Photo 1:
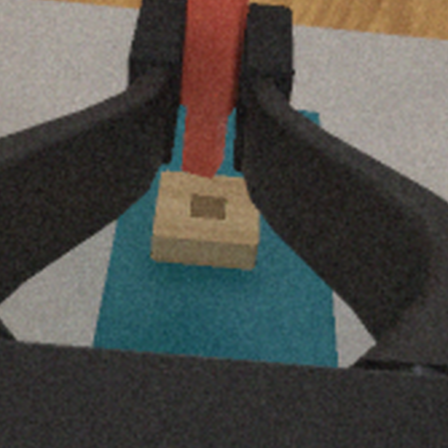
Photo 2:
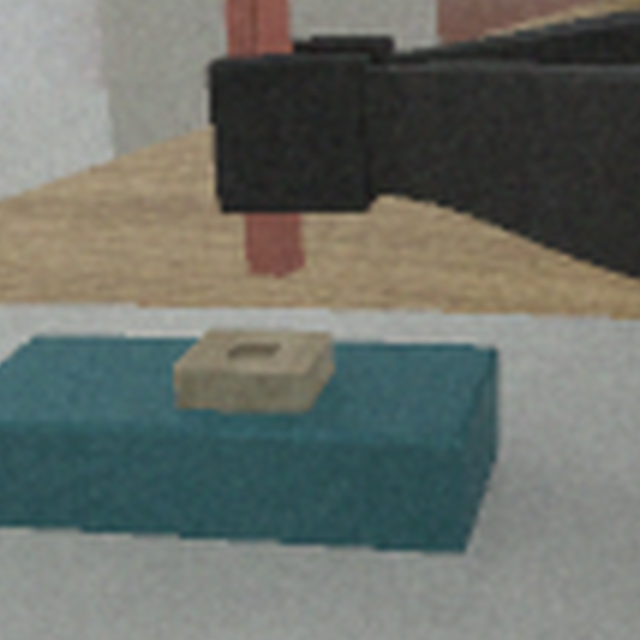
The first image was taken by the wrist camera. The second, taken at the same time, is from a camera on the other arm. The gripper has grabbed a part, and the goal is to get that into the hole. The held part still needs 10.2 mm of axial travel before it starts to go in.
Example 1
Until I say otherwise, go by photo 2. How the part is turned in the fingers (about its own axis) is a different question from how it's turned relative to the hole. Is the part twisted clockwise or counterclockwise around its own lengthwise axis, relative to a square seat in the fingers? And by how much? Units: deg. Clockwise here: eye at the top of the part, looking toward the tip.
Unclear from this view: probably between 42 deg clockwise and 11 deg clockwise. I'd look again from closer, or from another side.

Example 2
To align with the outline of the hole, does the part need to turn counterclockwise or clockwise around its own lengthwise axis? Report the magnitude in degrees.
Hard to tell from this view: somewhere between 8 deg clockwise and 22 deg counterclockwise. A closer look or another angle would help.

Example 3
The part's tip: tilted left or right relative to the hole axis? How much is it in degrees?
0 deg

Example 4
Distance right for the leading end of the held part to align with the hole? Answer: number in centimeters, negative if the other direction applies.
-0.3

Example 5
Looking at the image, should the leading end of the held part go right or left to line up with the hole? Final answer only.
left

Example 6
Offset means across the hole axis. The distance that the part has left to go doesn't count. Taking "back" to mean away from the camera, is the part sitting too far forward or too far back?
too far forward

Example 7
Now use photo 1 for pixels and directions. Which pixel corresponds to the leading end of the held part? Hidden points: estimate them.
(202,166)

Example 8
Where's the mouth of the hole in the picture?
(208,206)

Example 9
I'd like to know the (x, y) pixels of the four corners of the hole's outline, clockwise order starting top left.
(191,193), (226,196), (225,219), (189,216)

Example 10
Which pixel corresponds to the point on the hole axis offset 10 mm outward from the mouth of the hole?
(214,153)

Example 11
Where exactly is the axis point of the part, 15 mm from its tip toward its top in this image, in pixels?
(210,78)

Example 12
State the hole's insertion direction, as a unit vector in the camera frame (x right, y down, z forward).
[-0.11, 0.85, 0.52]

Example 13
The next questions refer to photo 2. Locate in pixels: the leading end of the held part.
(276,270)

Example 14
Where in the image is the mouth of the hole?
(254,349)

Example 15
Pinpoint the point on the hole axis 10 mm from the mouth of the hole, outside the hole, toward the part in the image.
(248,268)

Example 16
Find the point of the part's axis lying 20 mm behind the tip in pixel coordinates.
(264,99)

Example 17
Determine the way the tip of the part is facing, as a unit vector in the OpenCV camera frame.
[0.09, 0.89, 0.44]

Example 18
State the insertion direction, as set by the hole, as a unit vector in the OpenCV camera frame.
[0.09, 0.90, 0.43]

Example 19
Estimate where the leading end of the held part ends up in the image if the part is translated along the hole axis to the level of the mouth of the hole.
(281,354)

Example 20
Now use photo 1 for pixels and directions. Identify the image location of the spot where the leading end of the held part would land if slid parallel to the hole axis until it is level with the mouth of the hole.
(196,221)

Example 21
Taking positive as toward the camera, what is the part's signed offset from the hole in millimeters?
+4 mm
